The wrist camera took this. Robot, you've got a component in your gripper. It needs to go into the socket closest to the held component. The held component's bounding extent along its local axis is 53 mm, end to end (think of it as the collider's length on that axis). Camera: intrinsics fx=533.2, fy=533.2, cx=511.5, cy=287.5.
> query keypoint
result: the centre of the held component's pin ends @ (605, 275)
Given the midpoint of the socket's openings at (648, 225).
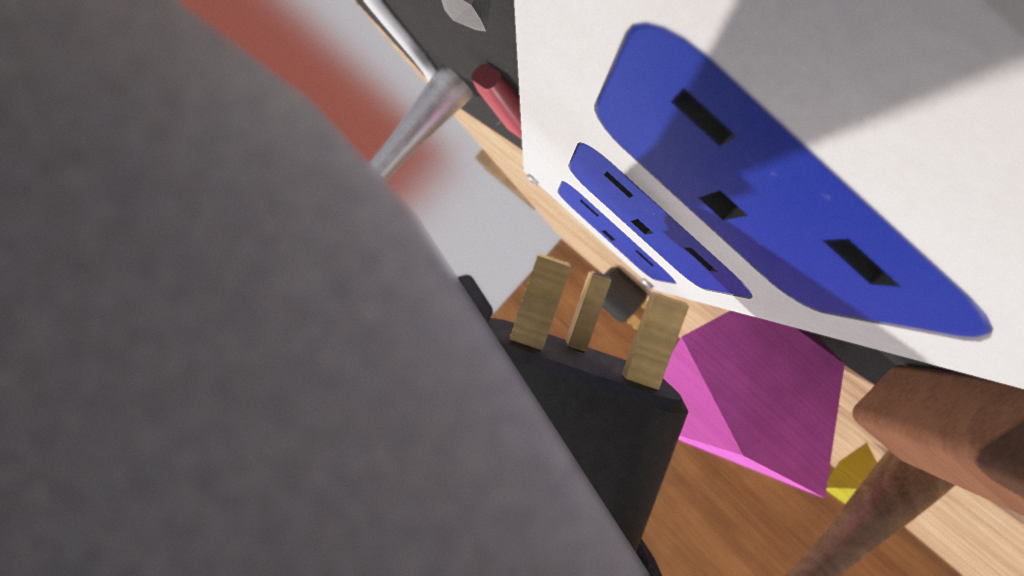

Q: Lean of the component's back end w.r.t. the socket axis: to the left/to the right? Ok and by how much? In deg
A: 23° right

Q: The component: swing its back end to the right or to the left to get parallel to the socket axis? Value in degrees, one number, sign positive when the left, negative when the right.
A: 23
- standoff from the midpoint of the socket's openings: 15 mm
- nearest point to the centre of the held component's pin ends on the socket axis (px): (601, 276)

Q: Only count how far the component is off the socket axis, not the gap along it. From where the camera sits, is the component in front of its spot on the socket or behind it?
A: in front
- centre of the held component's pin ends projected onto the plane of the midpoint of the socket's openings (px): (657, 218)

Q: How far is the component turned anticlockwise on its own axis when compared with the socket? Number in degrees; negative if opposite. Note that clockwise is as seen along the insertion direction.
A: 0
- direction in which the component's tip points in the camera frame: [0.32, -0.94, -0.08]
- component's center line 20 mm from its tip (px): (572, 369)
